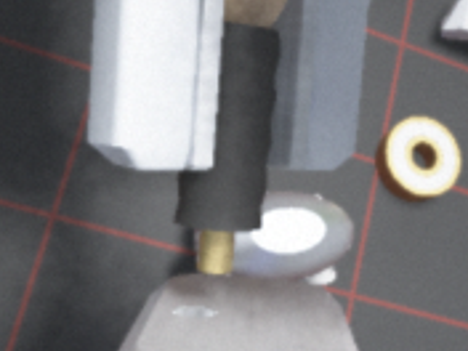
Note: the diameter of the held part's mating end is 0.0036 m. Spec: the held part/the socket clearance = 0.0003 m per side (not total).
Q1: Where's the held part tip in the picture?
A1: [214, 270]
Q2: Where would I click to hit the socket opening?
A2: [194, 312]
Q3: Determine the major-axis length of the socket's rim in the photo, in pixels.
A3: 41 px
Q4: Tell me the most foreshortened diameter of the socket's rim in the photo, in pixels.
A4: 10 px
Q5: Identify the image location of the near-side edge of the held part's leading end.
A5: [214, 273]
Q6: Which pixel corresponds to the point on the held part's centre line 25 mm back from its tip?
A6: [237, 27]
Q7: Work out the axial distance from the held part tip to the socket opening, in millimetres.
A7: 4.0 mm
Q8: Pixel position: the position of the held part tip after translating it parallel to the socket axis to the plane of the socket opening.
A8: [211, 307]
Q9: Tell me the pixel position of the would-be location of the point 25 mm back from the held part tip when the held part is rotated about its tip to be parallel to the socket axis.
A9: [234, 26]
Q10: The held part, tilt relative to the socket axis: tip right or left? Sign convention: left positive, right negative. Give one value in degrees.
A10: 0.8
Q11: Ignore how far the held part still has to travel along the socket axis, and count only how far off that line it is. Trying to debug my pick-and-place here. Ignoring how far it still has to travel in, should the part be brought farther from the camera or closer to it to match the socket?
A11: Closer
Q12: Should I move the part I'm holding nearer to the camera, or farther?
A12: I should move it nearer.
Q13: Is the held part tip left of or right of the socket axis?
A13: right
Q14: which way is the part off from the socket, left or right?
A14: right
